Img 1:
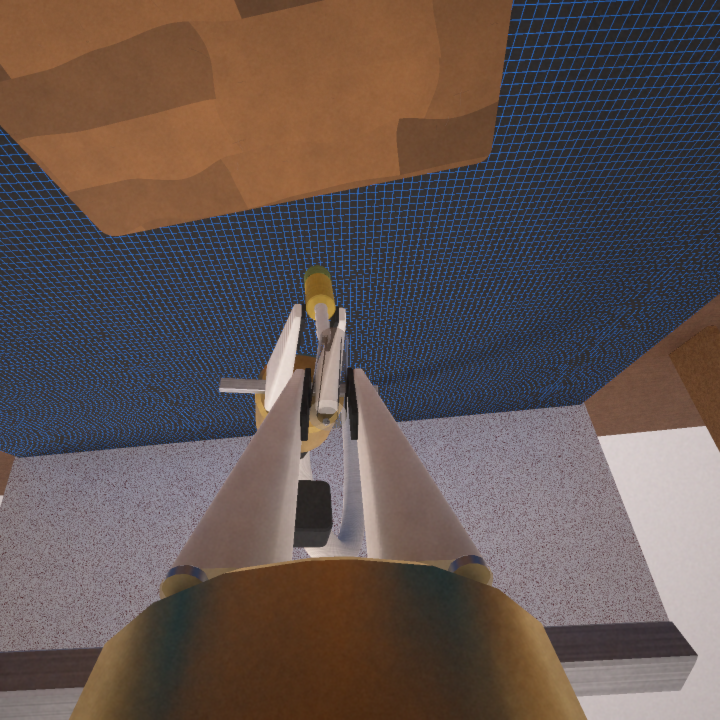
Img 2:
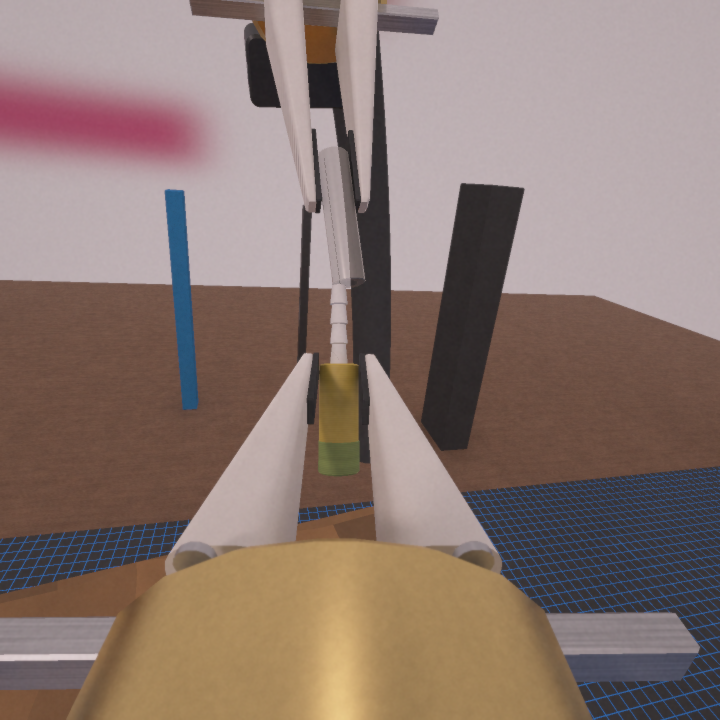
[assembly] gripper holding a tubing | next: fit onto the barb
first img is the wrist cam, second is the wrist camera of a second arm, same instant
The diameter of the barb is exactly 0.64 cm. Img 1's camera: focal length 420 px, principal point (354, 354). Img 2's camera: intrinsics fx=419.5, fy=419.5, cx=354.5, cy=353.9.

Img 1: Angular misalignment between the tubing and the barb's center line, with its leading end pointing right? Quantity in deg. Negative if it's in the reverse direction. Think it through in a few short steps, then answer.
Leading end at (333, 340)
50 mm back along its center line: (327, 414)
If it were straight, that would be at (345, 420)
The difference has a component of 17.2 px left
At about 3.15 px/mm, that's 17.2 / 3.15 = 5.5 mm
Its tail end leans asin(5.5 / 50) = 6° that way, so its leading end points right
Answer: 6

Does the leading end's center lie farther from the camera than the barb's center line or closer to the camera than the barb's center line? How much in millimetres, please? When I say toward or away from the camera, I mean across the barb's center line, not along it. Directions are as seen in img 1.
0.0 mm

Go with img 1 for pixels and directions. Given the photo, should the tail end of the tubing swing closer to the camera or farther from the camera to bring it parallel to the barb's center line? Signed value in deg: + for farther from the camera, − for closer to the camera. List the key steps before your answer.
If it were straight, the tubing would be seen about 31° from end-on
It's seen about 28° from end-on
Its tail end leans 31 - 28 = 3° closer to the camera, so its leading end points farther from the camera
Answer: 3

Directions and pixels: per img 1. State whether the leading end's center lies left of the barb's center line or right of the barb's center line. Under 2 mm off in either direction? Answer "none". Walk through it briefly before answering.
Leading end at (333, 340), barb at (324, 339)
Gap along the axis ≈ 1.1 mm
Pushed straight on, it lands at (333, 338)
Its miss has a component of 9.2 px right
Scale that way ≈ 2.38 px/mm
Offset = 9.2 / 2.38 = 3.9 mm
Answer: Right
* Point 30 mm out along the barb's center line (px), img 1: (329, 382)
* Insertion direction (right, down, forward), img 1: [-0.12, -0.54, 0.83]
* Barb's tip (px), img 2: (338, 285)
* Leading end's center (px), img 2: (349, 283)
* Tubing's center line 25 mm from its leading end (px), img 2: (340, 219)
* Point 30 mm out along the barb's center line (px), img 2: (338, 206)
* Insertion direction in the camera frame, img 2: [0.00, 1.00, -0.08]
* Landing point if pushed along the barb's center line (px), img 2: (349, 286)
